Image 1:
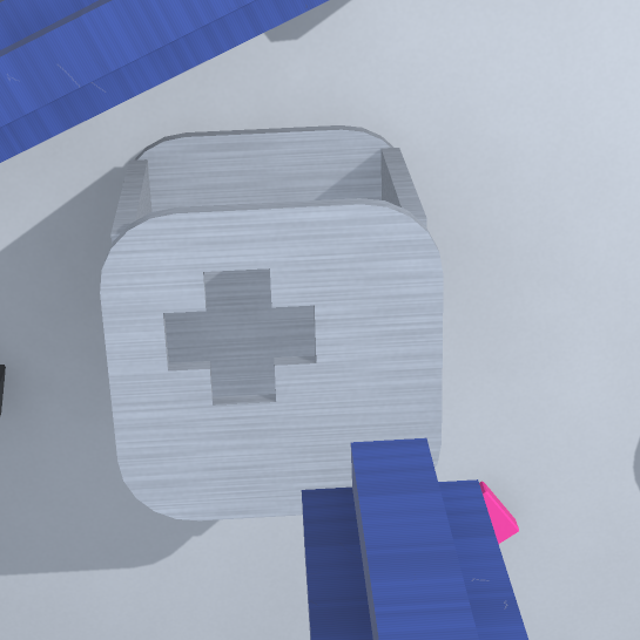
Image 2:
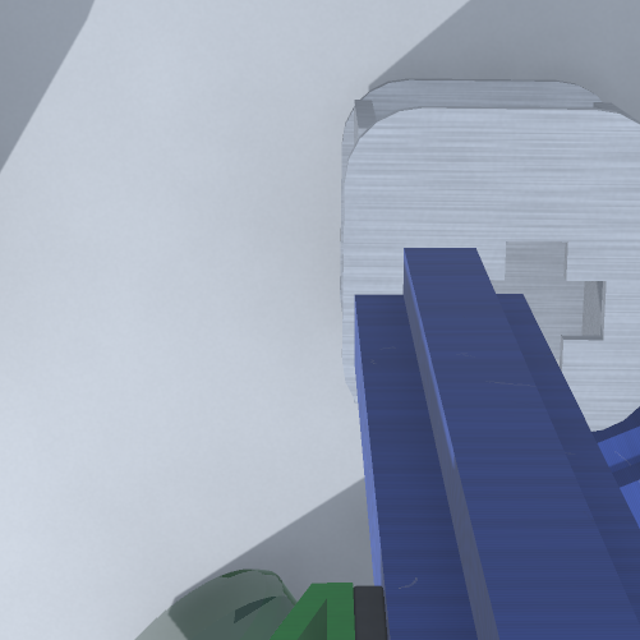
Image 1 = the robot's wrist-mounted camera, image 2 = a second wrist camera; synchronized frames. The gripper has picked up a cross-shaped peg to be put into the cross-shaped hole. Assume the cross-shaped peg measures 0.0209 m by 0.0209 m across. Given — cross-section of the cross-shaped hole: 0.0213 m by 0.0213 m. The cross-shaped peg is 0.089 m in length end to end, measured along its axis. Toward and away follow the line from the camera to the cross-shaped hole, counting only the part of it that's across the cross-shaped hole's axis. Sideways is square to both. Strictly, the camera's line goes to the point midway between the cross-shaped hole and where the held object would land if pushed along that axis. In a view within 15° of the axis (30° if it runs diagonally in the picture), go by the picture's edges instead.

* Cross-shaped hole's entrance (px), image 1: [240, 338]
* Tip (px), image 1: [390, 516]
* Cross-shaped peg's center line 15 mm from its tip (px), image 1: [405, 596]
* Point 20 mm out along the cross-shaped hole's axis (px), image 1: [241, 411]
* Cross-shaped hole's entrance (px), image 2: [534, 310]
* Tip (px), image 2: [438, 328]
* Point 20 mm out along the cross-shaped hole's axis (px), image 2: [556, 352]
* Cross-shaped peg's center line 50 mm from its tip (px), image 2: [491, 518]
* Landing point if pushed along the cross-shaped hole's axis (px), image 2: [420, 260]
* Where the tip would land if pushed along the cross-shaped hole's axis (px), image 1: [363, 378]
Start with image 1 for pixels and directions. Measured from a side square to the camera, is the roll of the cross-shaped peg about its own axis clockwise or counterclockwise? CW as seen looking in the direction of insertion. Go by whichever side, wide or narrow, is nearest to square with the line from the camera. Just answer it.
Clockwise
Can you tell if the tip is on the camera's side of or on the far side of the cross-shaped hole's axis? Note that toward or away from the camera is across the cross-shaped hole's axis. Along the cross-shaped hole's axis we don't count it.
Far side
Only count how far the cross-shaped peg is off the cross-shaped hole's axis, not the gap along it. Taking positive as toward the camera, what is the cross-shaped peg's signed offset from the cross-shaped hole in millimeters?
-9 mm
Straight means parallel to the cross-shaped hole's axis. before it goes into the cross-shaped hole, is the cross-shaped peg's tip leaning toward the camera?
no
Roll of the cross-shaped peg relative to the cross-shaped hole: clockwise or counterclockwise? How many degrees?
Counterclockwise, 0.6 degrees
